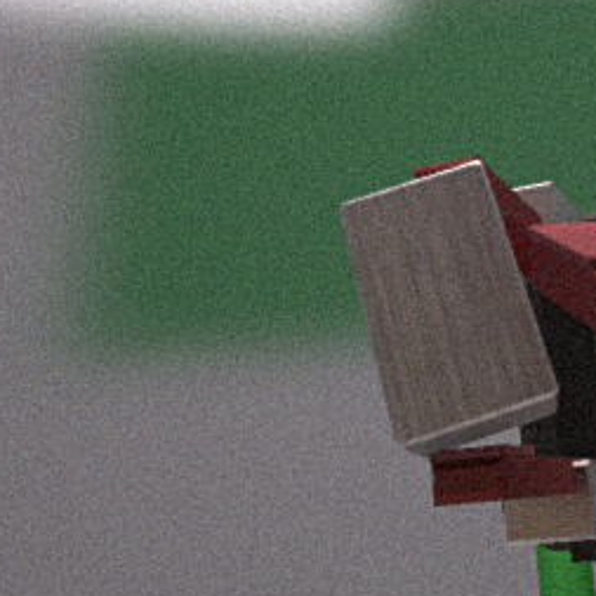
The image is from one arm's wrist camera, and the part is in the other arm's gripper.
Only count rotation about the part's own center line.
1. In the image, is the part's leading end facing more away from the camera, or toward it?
toward
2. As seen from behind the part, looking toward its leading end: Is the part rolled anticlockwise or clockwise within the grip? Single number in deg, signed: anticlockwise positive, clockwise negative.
-12
